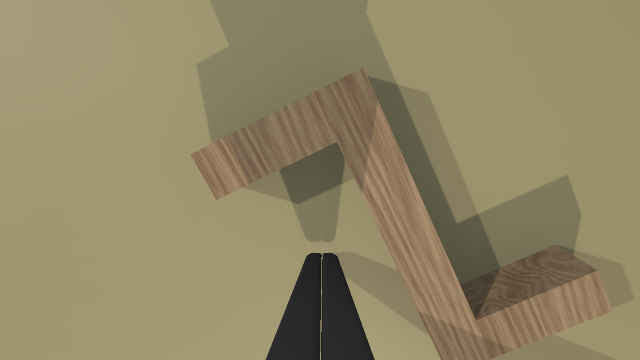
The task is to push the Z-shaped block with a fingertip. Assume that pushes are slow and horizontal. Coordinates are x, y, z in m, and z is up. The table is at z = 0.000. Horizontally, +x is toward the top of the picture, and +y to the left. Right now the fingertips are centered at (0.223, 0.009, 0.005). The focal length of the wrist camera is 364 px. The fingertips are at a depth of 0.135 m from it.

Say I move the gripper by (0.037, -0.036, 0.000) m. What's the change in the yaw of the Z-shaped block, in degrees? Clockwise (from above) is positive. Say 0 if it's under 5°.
17
